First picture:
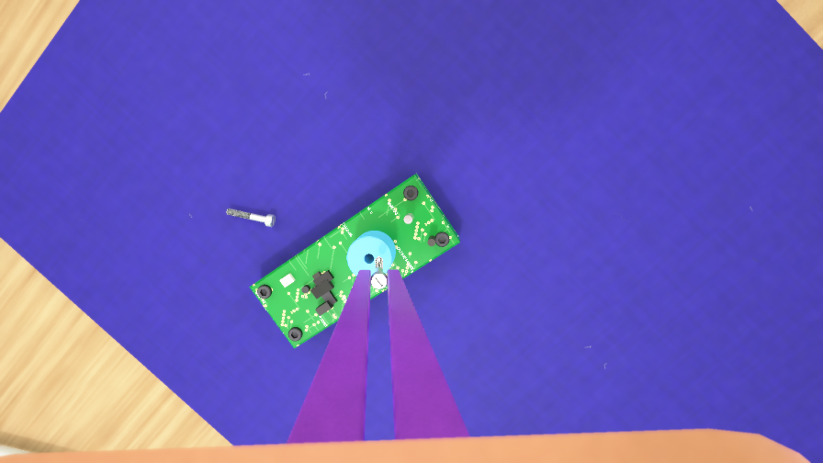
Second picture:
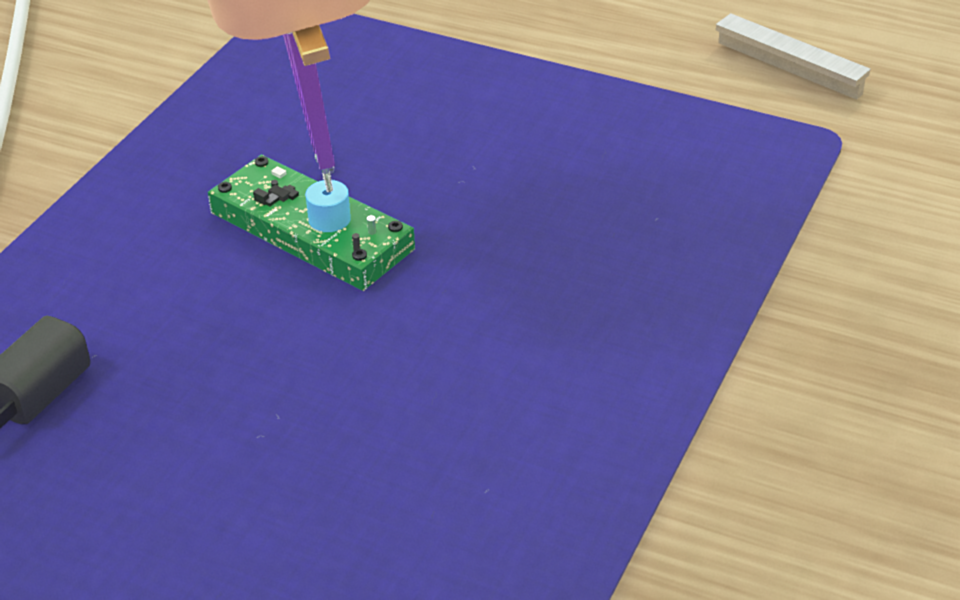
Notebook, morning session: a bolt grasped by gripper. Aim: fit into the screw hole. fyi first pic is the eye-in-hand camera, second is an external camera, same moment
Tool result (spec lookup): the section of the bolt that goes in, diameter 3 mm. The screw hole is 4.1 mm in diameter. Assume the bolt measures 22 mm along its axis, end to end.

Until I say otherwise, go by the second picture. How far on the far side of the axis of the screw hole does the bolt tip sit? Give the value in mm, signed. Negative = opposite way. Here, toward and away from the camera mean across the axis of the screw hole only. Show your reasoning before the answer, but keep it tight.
The second picture: tip at (329, 189), screw hole at (326, 192)
The first picture: tip at (379, 260), screw hole at (369, 258)
Let g be the gap along the axis, d the offset away from the second picture's camera, and s the offset to the right in the second picture
s ≈ 1.4 mm
In the second picture it looks 1.0 mm out along the axis: 0.8 g + 0.61 d = 1.0
In the first picture it looks 3.4 mm across the axis (right is positive): -0.89 d - 0.45 s = 3.4
Solving: g = 4.7 mm, d = -4.5 mm
=> -4.5
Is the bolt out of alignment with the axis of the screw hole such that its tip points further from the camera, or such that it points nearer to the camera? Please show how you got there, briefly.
If it were straight, the bolt would be seen about 53° from end-on
It's seen about 43° from end-on
Its rear end leans 53 - 43 = 10° nearer to the camera, so its tip points further from the camera
=> further
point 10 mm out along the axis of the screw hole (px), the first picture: (364, 264)
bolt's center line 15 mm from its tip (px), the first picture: (379, 274)
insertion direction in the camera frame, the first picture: [0.08, -0.16, 0.98]
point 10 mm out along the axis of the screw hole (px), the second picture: (324, 173)
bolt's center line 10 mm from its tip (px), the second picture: (326, 173)
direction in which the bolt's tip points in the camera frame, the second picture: [0.08, 0.61, 0.79]
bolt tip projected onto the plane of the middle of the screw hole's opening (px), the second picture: (330, 198)
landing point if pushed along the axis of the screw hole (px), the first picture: (380, 257)
